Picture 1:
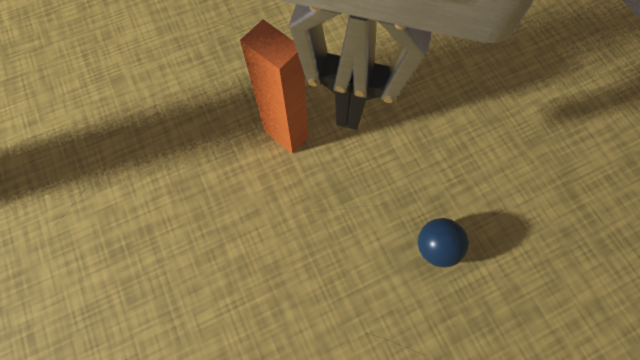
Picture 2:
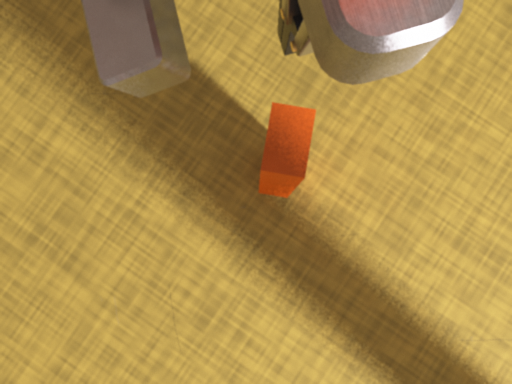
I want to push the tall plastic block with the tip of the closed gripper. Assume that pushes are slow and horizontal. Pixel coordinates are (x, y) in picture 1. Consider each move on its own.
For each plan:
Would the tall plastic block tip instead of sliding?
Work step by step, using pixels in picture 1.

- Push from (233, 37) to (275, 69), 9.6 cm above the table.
Center of mass: (280, 97)
The push is 9.6 cm up, and the edge of the base is 1.6 cm past the center of mass.
Tipping takes table friction over about 0.2, and most tables have more.
Answer: Yes

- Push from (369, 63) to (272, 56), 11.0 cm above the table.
Center of mass: (280, 97)
The push is 11.0 cm up, and the edge of the base is 1.9 cm past the center of mass.
Tipping takes table friction over about 0.2, and most tables have more.
Answer: Yes
